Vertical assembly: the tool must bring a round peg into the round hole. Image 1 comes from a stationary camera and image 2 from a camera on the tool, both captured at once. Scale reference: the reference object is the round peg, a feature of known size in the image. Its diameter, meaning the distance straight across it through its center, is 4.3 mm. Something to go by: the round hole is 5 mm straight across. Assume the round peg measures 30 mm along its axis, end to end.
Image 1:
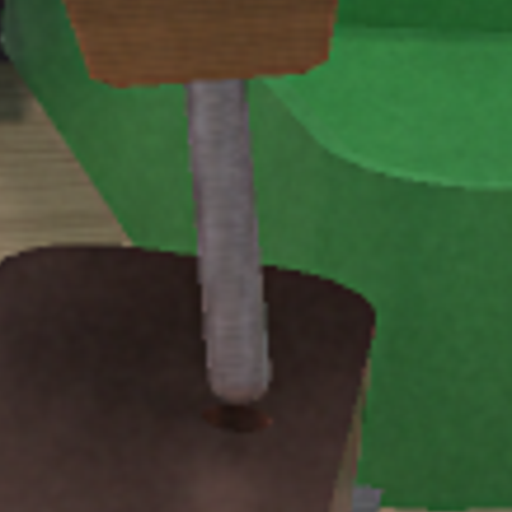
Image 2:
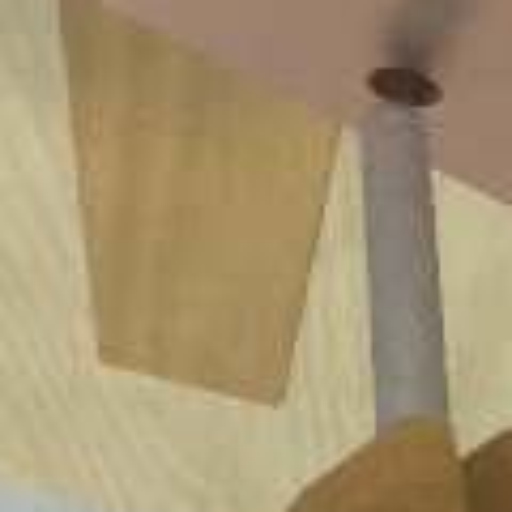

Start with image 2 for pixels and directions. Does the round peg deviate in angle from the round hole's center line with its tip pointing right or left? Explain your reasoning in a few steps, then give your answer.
Tip at [391, 104]
20 mm back along its center line: [411, 402]
If it were straight, that would be at [319, 404]
The difference has a component of 88.8 px right
At about 17.29 px/mm, that's 88.8 / 17.29 = 5.1 mm
Its back end leans asin(5.1 / 20) = 15° that way, so its tip points left
Answer: left
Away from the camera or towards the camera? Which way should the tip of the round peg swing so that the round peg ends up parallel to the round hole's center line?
towards
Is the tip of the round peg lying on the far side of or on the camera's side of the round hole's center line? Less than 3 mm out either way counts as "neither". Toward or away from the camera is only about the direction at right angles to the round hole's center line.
neither
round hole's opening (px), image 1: [236, 418]
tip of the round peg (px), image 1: [241, 404]
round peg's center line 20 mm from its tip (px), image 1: [218, 127]
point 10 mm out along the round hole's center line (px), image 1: [252, 288]
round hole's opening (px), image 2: [403, 87]
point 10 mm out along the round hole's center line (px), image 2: [370, 231]
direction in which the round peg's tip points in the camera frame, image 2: [0.00, -0.83, 0.56]
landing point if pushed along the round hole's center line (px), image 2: [395, 85]
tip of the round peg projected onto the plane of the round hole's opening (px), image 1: [239, 421]
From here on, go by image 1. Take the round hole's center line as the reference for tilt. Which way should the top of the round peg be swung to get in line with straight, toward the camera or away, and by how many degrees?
Toward the camera, 11°
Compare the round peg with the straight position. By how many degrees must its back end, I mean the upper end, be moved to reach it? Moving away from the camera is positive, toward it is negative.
-11°
